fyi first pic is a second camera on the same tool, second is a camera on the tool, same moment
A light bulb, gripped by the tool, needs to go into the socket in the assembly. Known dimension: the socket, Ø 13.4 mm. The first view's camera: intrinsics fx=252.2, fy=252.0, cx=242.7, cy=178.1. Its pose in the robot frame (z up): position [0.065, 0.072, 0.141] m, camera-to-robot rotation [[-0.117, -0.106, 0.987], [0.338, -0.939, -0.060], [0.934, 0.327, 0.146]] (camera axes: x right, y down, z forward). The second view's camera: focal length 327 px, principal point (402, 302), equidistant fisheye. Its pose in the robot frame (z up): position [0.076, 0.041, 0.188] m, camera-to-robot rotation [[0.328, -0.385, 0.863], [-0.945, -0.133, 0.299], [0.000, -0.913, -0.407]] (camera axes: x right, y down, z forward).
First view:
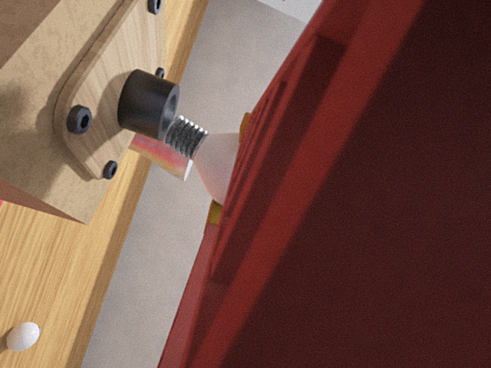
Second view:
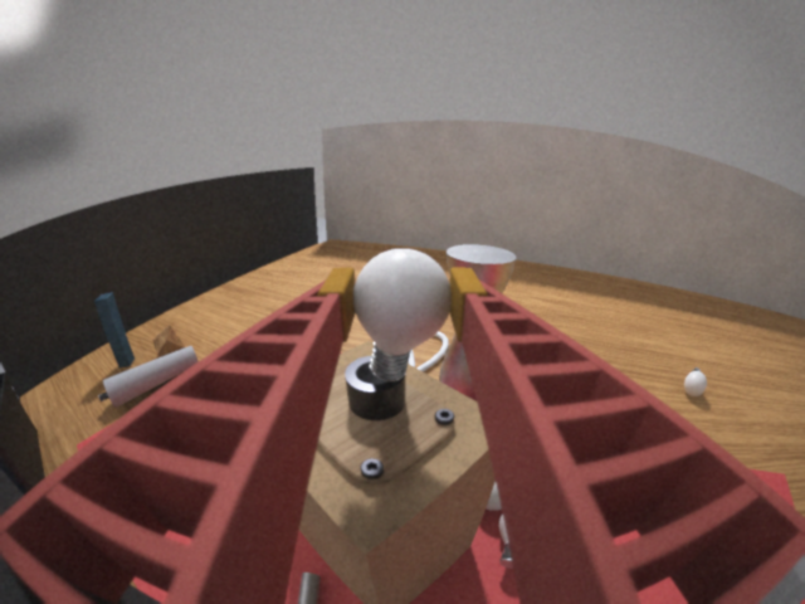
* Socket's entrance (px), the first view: (169, 113)
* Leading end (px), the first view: (172, 129)
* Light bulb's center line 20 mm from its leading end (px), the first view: (221, 159)
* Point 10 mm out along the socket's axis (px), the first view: (197, 123)
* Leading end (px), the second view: (388, 368)
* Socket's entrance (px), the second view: (375, 372)
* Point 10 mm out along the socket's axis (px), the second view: (373, 346)
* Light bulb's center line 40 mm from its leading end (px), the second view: (410, 257)
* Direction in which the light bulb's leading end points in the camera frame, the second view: [-0.17, 0.83, 0.54]
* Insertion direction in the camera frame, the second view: [0.00, 0.91, 0.41]
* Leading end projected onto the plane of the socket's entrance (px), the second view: (388, 375)
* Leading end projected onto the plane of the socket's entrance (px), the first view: (164, 126)

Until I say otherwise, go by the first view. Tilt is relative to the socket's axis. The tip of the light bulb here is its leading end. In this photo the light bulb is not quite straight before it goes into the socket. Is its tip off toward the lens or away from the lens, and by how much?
Away from the lens, 6°

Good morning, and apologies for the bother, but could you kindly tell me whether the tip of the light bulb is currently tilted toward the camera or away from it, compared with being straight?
Away

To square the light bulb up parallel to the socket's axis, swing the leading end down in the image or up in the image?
Down

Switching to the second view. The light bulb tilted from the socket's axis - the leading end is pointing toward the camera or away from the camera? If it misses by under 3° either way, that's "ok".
Away

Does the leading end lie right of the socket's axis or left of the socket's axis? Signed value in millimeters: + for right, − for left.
4.3

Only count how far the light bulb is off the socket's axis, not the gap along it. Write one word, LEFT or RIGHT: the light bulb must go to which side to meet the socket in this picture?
LEFT
